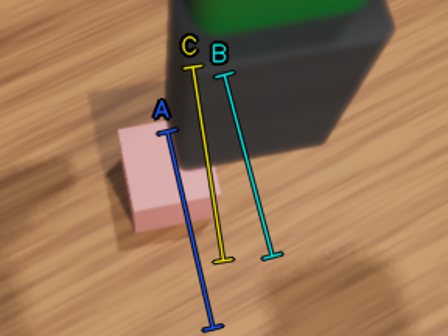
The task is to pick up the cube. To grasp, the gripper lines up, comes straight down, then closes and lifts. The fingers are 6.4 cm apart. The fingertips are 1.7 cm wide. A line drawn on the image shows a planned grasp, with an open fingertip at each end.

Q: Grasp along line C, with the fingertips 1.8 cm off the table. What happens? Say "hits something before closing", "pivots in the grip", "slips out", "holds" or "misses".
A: holds
